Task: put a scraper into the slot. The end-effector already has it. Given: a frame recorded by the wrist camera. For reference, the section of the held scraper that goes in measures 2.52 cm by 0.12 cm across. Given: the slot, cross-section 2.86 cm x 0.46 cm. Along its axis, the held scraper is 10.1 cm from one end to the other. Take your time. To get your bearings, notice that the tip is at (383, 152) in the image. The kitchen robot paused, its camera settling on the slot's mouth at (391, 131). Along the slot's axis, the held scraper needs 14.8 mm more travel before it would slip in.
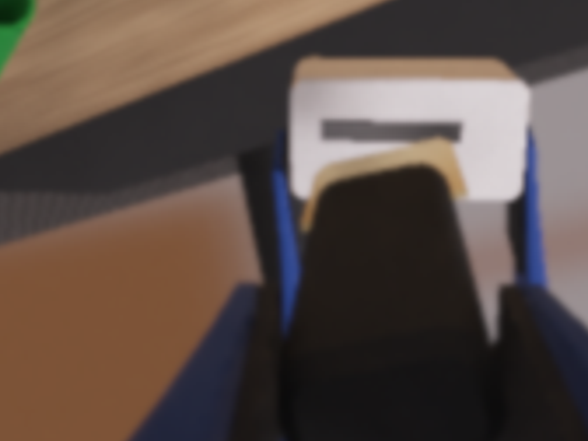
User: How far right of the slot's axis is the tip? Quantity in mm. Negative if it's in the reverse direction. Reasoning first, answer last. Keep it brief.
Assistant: Tip at (383, 152), slot at (391, 131)
Gap along the axis ≈ 14.8 mm
Pushed straight in, it lands at (380, 135)
Its miss has a component of 10.5 px left
Scale that way ≈ 5.02 px/mm
Offset = 10.5 / 5.02 = 2.1 mm
=> -2.1
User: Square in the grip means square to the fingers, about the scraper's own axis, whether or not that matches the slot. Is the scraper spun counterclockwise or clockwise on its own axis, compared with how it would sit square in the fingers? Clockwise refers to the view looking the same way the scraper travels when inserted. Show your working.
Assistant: Across its tip, its midline runs from (329, 163) to (438, 140)
Square in the fingers, that would run from (328, 151) to (439, 153)
So it's rolled about 14° counterclockwise
=> Counterclockwise
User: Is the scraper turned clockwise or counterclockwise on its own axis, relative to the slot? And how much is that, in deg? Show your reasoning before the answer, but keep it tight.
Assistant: Across its tip, its midline runs from (329, 163) to (438, 140)
Matched to the slot, that would run from (328, 151) to (439, 153)
So it's rolled about 14° counterclockwise
=> 14° counterclockwise
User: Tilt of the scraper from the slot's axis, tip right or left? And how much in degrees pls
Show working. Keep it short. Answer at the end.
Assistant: Tip at (383, 152)
50 mm back along its center line: (385, 236)
If it were straight, that would be at (399, 236)
The difference has a component of 13.9 px left
At about 7.33 px/mm, that's 13.9 / 7.33 = 1.9 mm
Its tail end leans asin(1.9 / 50) = 2° that way, so its tip points right
=> 2° right
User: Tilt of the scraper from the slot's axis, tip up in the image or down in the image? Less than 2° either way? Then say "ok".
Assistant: ok
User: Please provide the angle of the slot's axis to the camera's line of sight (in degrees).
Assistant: 12
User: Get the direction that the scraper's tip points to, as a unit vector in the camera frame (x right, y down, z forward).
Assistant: [0.05, -0.34, 0.94]
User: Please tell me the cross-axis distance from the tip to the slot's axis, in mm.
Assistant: 2.2
